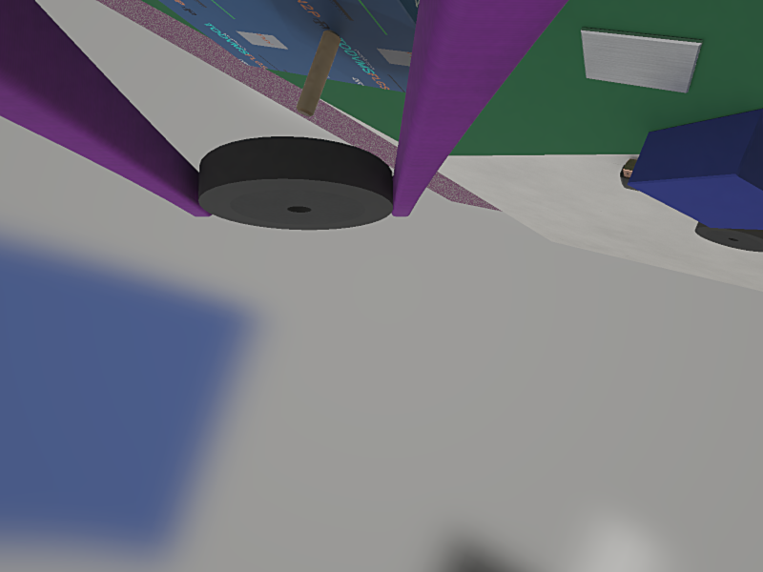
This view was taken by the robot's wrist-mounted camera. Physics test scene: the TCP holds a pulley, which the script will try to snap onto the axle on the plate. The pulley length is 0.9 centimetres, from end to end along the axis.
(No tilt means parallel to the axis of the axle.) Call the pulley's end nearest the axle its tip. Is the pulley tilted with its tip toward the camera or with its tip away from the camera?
It's tilted 15° with its tip away from the camera.

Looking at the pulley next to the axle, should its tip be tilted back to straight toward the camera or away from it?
Its tip should be tilted back toward the camera.

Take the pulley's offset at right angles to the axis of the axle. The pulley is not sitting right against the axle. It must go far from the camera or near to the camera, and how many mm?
Far from the camera, by 4.1 mm.

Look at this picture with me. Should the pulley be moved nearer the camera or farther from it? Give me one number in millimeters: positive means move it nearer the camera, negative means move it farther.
-4.1 mm

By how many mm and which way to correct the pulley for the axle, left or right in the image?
4.1 mm left

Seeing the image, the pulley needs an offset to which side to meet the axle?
The left

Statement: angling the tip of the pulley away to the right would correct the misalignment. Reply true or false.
true

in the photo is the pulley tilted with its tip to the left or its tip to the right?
left

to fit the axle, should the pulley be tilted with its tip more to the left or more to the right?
right
